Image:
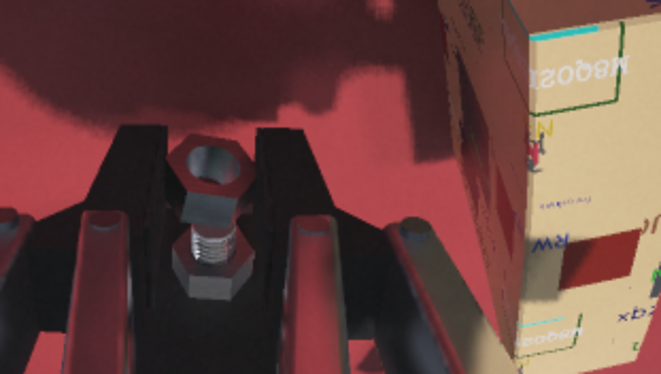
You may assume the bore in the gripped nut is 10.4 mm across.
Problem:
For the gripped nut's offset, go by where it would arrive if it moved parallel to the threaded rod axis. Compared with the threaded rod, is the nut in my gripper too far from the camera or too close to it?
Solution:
It's too close to the camera.

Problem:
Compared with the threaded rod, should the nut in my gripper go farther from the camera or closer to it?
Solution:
It should go farther from the camera.

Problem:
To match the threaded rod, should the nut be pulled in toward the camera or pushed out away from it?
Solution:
Pushed out

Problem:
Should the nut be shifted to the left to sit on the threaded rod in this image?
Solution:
No

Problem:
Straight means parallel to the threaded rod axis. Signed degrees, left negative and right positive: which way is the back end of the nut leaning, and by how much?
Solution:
+10°
